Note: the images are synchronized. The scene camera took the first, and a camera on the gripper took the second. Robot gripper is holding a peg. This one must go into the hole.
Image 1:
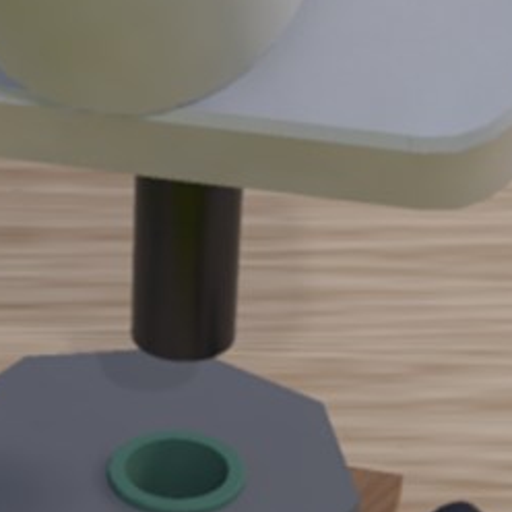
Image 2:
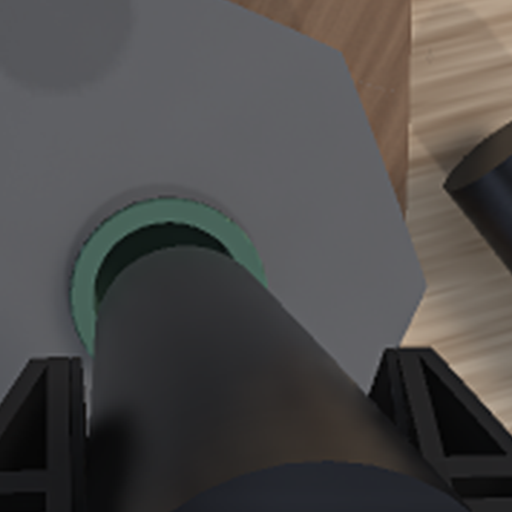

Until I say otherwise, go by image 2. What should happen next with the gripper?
It's lined up and straight, so push it straight in.
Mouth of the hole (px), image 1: (176, 468)
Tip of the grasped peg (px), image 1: (183, 333)
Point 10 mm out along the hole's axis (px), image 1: (178, 430)
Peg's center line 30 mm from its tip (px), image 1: (188, 208)
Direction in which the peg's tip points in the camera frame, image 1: [-0.05, 0.86, 0.51]
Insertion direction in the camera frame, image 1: [-0.05, 0.86, 0.51]
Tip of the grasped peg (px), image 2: (185, 336)
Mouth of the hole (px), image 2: (169, 297)
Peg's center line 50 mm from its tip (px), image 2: (227, 449)
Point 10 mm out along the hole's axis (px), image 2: (173, 307)
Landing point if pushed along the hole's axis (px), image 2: (170, 295)
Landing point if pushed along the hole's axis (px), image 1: (177, 467)
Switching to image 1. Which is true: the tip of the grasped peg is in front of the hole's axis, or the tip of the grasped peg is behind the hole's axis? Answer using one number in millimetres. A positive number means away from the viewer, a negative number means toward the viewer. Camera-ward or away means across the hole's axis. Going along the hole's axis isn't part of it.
0
